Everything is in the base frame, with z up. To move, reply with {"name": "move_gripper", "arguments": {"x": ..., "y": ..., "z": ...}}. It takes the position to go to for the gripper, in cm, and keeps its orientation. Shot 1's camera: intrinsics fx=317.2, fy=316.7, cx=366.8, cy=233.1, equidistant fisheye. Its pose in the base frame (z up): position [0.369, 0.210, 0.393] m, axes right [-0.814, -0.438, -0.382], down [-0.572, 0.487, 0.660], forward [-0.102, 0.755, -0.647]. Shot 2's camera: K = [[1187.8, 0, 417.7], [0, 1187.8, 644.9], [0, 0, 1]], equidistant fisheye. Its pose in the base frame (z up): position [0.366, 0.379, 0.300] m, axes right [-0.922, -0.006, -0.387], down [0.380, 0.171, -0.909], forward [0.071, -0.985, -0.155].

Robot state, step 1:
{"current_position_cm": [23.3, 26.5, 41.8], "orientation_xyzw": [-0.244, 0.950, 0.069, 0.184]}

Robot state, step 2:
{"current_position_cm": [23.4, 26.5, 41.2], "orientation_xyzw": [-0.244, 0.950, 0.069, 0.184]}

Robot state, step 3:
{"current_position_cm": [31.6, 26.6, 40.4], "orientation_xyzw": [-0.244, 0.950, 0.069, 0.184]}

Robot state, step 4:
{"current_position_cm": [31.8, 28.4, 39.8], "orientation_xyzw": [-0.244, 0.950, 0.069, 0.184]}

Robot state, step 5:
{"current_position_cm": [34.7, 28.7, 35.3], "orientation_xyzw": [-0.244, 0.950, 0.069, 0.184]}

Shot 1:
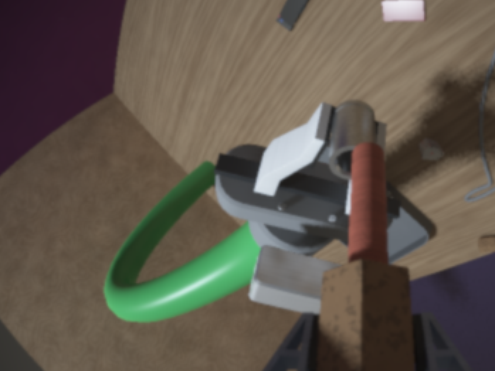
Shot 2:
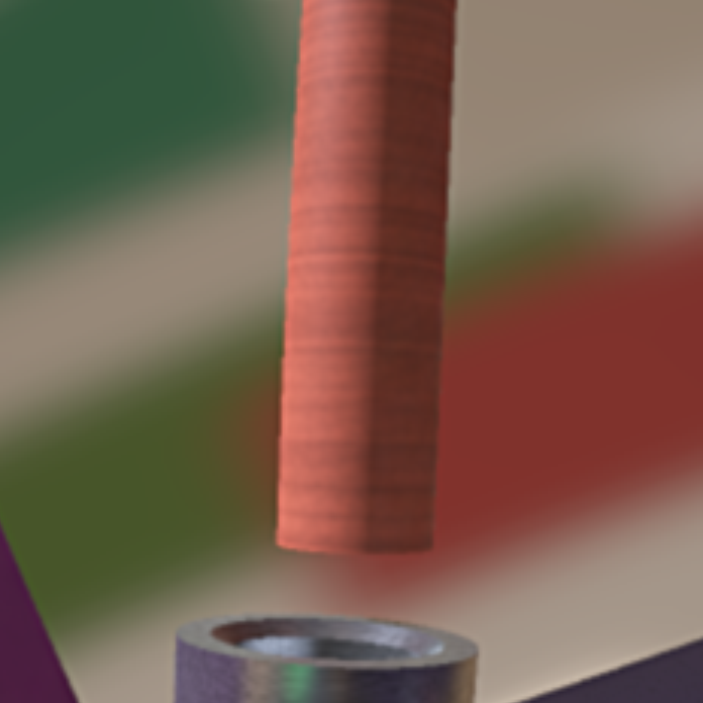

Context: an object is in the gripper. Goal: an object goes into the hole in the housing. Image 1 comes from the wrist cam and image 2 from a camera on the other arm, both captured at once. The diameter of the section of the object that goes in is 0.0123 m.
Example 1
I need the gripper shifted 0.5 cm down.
{"name": "move_gripper", "arguments": {"x": 34.7, "y": 28.7, "z": 34.8}}
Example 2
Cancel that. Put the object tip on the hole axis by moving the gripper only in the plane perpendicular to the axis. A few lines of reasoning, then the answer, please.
Now at [34.7, 28.7, 35.3]
Move by [0.1, 1.2, 0.0]
x: 34.7 + 0.1 = 34.8
y: 28.7 + 1.2 = 29.9
z: 35.3 + 0.0 = 35.3
So: {"name": "move_gripper", "arguments": {"x": 34.8, "y": 29.9, "z": 35.3}}
